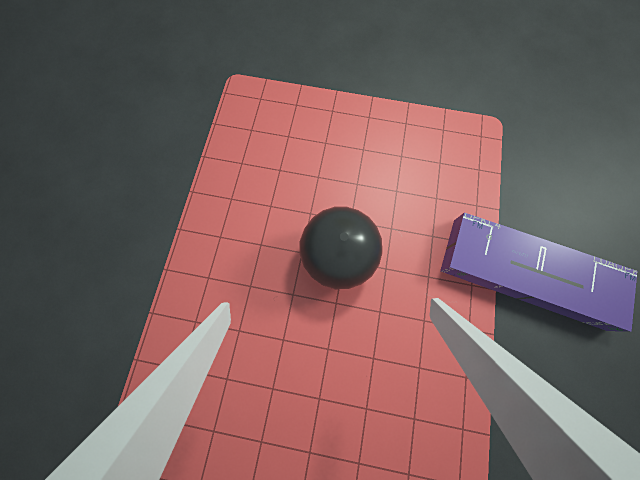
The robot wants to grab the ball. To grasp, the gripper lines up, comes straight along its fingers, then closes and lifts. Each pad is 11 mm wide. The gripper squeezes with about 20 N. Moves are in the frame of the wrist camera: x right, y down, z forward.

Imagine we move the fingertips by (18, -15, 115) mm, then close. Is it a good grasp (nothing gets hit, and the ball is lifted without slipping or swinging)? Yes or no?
Yes

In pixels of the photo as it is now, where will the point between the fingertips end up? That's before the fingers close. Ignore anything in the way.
(346, 261)

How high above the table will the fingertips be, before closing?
26 mm

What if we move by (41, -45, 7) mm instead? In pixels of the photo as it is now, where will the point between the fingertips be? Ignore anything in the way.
(410, 218)

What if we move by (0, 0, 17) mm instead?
(329, 302)

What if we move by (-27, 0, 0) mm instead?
(275, 309)

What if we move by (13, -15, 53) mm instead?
(346, 269)

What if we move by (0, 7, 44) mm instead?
(328, 304)

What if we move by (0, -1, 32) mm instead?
(328, 295)

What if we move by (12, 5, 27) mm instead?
(349, 306)

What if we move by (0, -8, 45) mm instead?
(328, 281)
